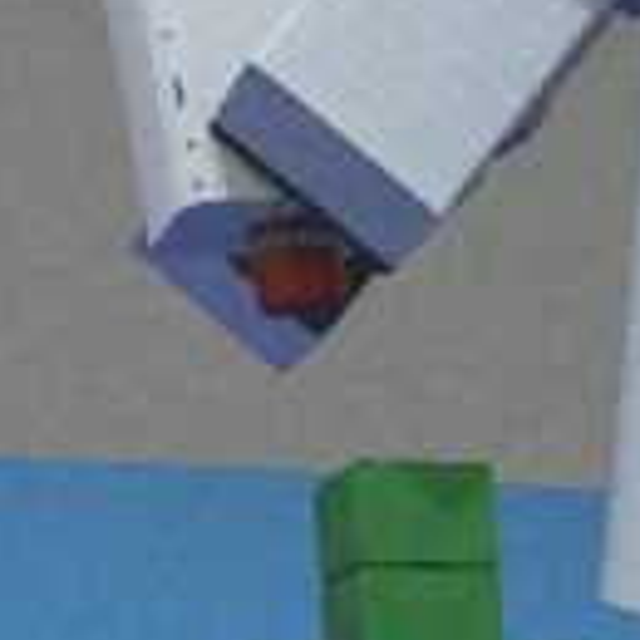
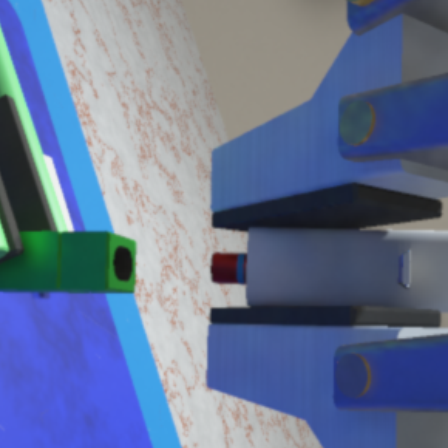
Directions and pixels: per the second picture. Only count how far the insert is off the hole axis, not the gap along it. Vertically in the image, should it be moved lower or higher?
Higher
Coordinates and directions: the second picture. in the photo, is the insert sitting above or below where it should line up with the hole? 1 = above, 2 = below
2
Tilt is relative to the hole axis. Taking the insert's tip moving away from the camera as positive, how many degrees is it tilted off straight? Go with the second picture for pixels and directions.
-6°
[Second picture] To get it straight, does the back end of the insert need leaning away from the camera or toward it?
Toward the camera
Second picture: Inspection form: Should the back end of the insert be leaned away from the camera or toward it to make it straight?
The back end should be leaned 6° toward the camera.
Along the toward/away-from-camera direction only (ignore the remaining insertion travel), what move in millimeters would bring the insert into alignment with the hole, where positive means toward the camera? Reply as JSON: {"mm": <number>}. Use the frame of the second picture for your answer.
{"mm": 6}
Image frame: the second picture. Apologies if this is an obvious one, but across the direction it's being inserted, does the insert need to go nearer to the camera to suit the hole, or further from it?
nearer
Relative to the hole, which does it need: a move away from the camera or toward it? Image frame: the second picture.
toward
